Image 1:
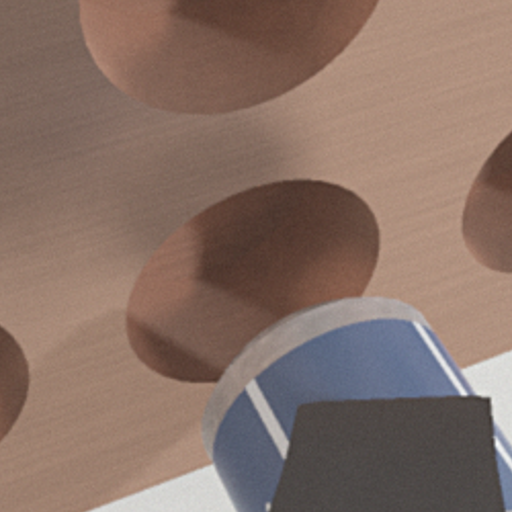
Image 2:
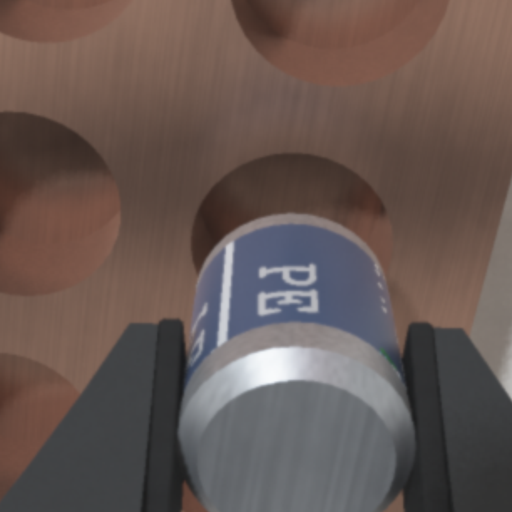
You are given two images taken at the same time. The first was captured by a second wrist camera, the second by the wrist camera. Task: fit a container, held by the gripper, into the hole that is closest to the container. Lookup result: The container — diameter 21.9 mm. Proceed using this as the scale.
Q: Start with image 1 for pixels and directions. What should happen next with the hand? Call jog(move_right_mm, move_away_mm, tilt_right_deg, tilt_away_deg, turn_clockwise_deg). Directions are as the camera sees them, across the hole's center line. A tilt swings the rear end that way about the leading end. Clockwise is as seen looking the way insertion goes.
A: jog(-0.2, 0.2, 0, 0, 0)
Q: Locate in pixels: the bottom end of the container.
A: x=310, y=373
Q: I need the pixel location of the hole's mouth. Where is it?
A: x=257, y=286
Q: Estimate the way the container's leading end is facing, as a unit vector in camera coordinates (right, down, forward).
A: [-0.44, -0.66, 0.61]
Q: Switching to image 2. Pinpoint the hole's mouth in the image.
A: x=291, y=245
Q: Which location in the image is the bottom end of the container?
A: x=291, y=290
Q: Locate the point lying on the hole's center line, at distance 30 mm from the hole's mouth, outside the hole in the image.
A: x=295, y=385
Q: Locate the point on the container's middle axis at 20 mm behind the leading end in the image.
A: x=294, y=392
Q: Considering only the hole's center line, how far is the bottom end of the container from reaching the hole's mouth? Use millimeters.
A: 11.4 mm
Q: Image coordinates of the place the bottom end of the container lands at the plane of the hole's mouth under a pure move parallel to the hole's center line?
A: x=290, y=245
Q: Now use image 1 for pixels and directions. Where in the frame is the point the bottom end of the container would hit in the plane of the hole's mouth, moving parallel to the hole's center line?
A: x=258, y=284
